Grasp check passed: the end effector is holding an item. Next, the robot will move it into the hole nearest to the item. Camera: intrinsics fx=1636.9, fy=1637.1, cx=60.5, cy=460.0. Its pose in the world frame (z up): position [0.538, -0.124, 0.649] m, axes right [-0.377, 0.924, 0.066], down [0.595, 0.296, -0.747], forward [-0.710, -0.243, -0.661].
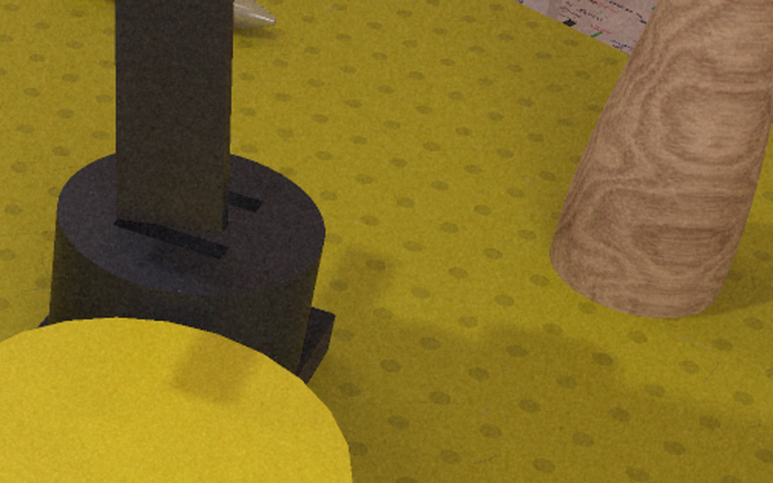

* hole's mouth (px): [170, 235]
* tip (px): [171, 223]
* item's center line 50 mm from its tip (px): [173, 38]
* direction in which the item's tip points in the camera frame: [0.02, 0.88, 0.48]
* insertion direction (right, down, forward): [-0.07, 0.75, 0.66]
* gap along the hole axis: 4.0 mm
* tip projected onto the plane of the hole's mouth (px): [170, 235]
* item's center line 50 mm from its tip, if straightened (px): [193, 54]
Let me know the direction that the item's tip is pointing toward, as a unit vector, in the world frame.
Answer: [0.17, 0.16, -0.97]
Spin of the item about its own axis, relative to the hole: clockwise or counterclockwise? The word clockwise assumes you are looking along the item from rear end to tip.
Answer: counterclockwise
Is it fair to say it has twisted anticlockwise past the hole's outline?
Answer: Yes
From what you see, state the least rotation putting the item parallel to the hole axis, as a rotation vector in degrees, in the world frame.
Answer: [-9, 10, 0]
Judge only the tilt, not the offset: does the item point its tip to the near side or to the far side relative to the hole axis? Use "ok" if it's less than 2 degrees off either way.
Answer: near side
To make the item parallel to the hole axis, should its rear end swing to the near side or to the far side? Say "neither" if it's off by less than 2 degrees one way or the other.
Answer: near side
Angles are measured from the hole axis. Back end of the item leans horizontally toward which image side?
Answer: Left
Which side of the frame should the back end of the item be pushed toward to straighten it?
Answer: Right
